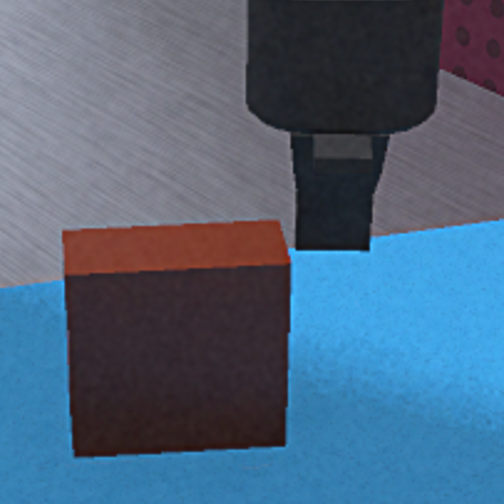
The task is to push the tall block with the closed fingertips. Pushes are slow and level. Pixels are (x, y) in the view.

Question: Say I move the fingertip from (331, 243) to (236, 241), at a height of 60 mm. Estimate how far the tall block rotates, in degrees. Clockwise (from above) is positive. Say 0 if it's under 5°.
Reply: -15
